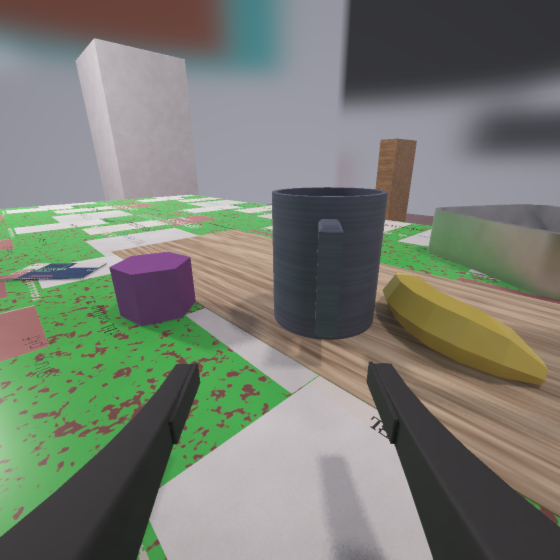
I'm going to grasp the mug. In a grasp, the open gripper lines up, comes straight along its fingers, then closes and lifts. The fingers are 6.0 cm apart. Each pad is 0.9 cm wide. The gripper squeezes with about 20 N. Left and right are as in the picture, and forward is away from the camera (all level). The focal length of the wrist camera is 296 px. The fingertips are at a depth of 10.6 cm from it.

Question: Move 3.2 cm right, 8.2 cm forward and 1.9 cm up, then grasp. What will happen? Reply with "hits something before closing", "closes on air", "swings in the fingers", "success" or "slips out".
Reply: success

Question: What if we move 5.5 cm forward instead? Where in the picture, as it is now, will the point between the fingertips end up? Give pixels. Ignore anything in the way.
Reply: (282, 304)

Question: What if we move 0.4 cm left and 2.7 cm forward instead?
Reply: (274, 331)

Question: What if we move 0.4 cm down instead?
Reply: (283, 380)

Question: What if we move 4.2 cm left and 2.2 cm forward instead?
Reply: (183, 339)
